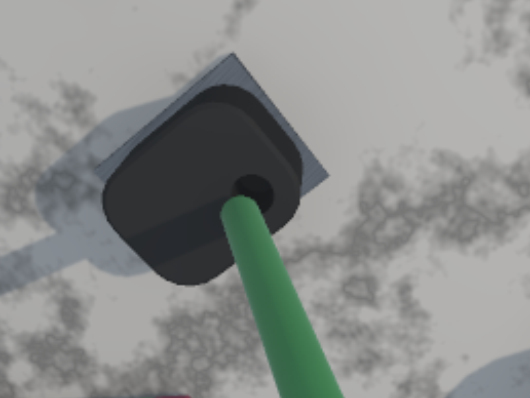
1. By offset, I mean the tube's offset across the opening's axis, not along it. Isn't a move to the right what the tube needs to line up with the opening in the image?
Yes
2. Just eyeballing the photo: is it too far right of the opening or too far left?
It's too far left.
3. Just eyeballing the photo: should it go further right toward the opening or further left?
It should go further right.
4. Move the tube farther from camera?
No
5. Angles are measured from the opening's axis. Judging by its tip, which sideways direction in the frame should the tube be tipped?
Right
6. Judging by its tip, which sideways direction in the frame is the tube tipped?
Left
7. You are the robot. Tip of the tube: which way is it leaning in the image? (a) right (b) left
b
